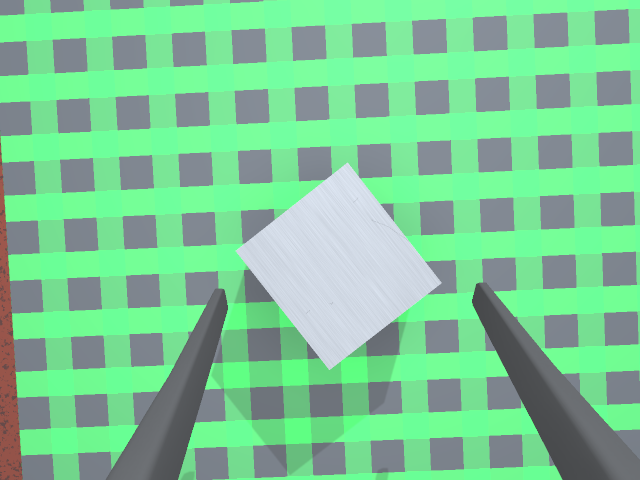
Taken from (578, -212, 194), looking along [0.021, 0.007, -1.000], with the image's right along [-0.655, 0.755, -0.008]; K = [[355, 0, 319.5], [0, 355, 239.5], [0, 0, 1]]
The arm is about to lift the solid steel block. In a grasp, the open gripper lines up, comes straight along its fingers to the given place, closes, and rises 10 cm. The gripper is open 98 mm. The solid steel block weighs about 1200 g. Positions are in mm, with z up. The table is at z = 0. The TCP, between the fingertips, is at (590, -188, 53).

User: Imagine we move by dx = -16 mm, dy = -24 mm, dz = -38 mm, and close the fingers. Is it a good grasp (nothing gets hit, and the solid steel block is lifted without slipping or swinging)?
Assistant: No
